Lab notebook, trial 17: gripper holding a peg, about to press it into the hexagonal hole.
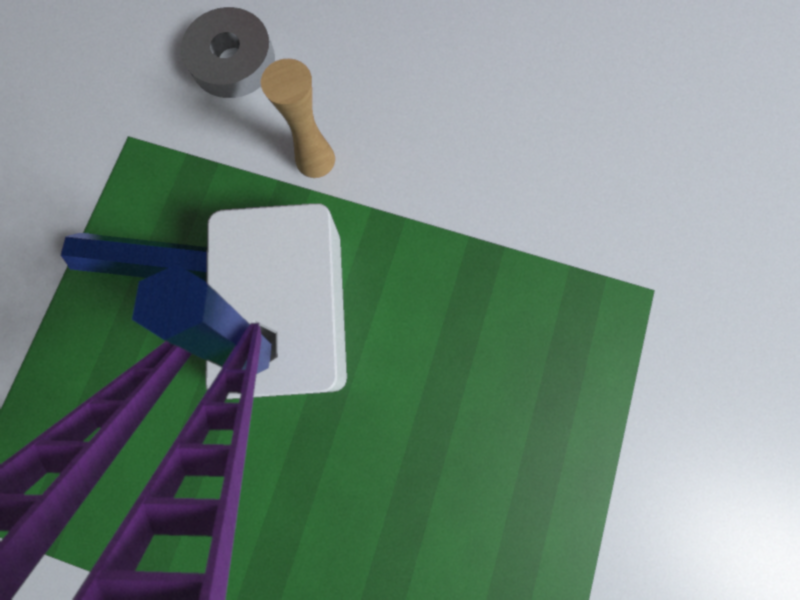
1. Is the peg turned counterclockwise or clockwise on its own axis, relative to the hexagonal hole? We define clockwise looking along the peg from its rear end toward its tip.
clockwise

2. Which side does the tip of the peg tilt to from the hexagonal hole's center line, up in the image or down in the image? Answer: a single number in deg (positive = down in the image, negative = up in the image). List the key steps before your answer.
Tip at [249, 355]
50 mm back along its center line: [211, 329]
If it were straight, that would be at [199, 345]
The difference has a component of 18.5 px up in the image
At about 3.12 px/mm, that's 18.5 / 3.12 = 5.9 mm
Its rear end leans asin(5.9 / 50) = 7° that way, so its tip points down in the image
Final answer: +7

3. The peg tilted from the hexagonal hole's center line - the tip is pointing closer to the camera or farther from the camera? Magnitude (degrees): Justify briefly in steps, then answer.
If it were straight, the peg would be seen about 19° from end-on
It's seen about 17° from end-on
Its rear end leans 19 - 17 = 2° closer to the camera, so its tip points farther from the camera
Final answer: 2 deg farther

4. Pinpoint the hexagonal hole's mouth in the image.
[255, 345]

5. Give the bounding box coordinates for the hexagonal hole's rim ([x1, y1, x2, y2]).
[234, 323, 275, 368]

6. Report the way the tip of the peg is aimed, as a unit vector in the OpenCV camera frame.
[-0.05, 0.30, 0.95]

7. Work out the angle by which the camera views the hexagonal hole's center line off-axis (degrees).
18

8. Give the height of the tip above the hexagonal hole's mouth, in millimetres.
6.9

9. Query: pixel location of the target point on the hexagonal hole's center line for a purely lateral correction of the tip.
[250, 344]

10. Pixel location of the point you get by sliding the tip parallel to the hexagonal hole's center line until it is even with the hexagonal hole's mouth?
[254, 356]

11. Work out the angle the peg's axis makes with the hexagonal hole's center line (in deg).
7
